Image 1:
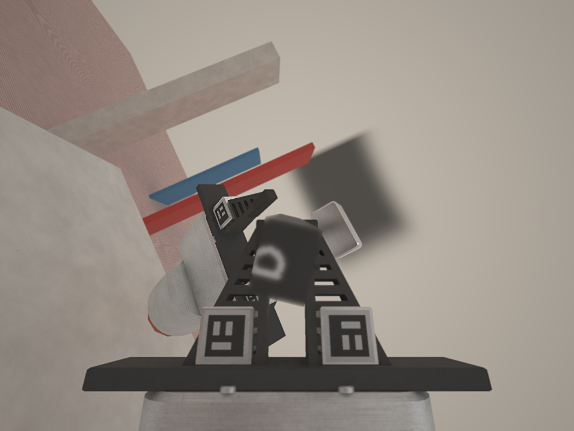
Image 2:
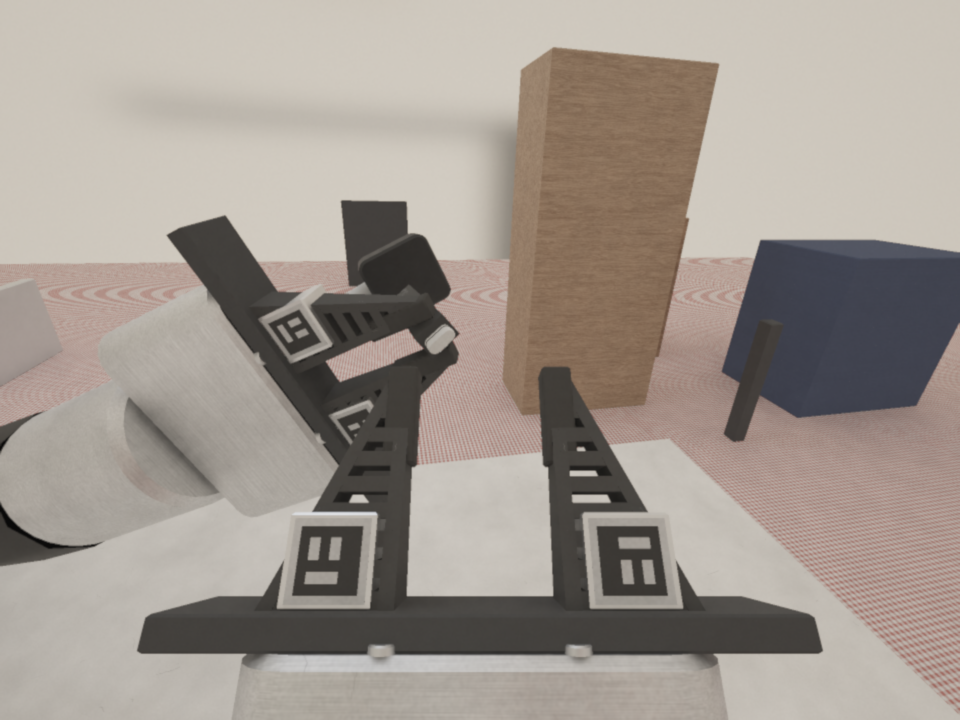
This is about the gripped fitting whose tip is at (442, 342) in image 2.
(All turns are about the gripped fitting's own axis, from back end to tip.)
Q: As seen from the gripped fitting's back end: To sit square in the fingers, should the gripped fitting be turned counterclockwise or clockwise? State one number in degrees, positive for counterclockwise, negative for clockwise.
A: 14
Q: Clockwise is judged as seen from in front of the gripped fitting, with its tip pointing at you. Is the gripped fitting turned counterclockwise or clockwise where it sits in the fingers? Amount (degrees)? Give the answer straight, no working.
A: counterclockwise, 14°
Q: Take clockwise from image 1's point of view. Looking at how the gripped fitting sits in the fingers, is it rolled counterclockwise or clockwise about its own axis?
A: clockwise
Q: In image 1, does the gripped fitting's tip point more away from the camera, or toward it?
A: away
